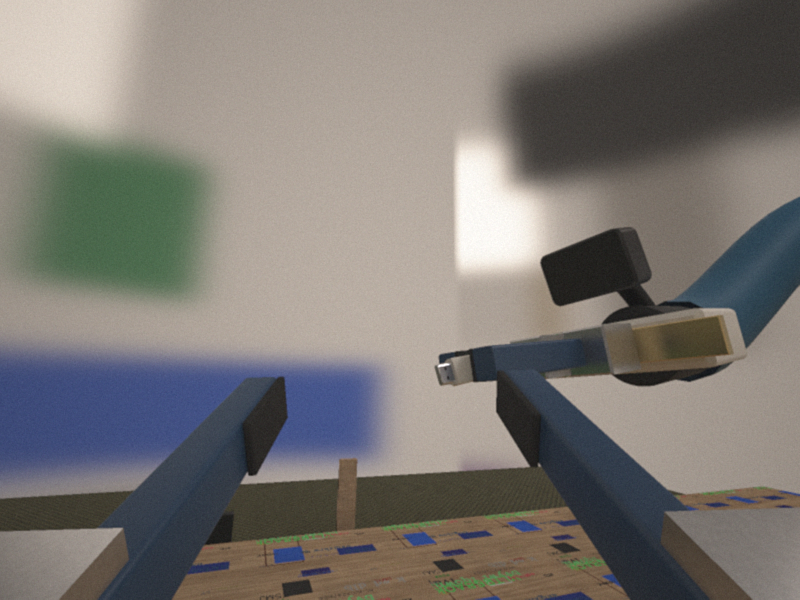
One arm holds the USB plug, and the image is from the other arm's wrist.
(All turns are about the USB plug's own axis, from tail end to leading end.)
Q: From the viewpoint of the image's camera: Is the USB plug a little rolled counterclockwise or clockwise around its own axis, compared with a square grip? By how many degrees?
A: 8° counterclockwise
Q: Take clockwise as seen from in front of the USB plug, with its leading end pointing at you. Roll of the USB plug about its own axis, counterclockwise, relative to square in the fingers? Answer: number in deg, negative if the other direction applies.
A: +8
